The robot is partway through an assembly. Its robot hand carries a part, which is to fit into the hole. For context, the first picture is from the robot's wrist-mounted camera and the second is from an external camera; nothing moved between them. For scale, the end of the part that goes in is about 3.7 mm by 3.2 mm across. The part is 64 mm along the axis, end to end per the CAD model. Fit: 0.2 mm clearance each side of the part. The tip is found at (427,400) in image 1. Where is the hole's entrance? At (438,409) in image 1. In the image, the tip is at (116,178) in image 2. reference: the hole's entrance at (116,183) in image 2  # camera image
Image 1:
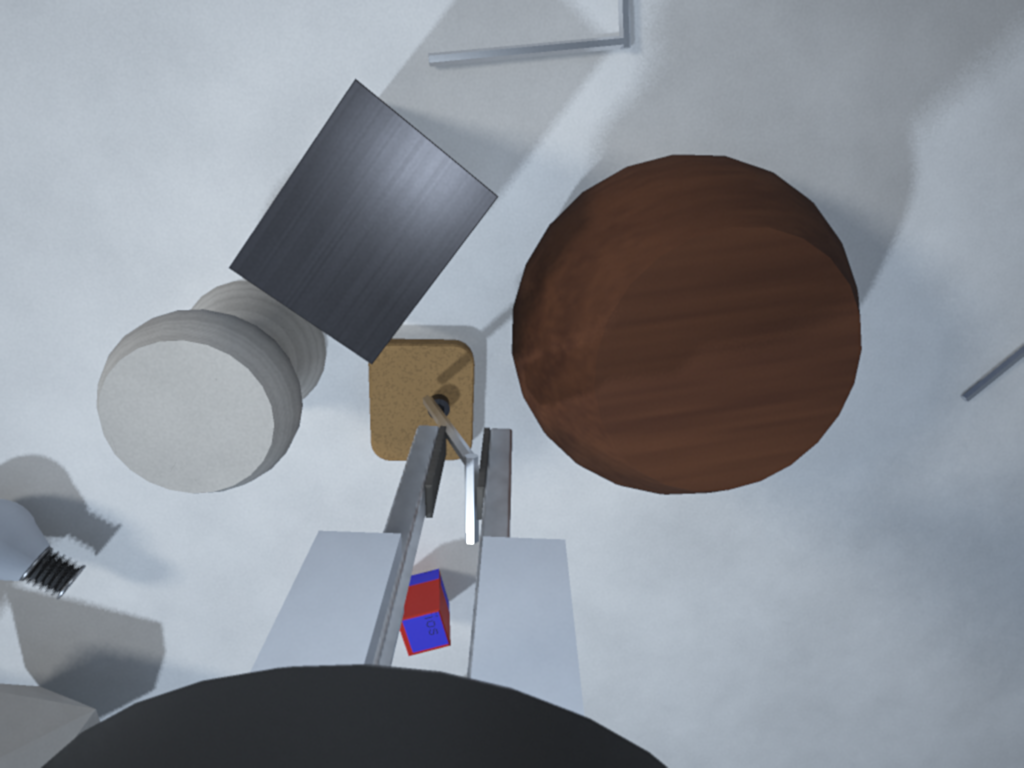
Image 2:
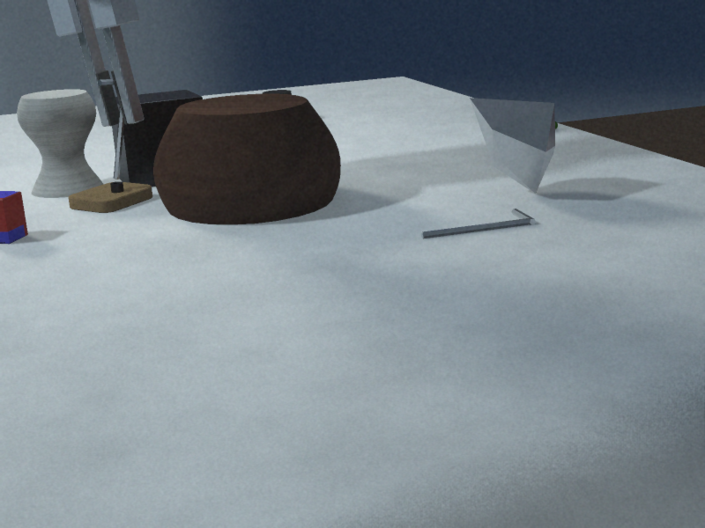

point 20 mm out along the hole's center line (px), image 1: (439,432)
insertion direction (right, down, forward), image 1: [-0.12, -0.33, 0.94]
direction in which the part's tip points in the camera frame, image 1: [-0.31, -0.23, 0.92]
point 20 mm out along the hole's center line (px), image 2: (112,151)
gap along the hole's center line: 1.5 mm
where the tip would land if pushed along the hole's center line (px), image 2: (116,181)
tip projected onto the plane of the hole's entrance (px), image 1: (427,398)
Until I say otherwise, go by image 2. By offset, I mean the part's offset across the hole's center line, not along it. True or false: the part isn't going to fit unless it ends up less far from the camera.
True
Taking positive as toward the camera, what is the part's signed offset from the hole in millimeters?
-5.7 mm
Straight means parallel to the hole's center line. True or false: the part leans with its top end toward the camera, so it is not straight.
True
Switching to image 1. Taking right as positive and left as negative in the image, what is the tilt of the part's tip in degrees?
-11°
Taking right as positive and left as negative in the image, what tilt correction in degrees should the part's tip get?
11°
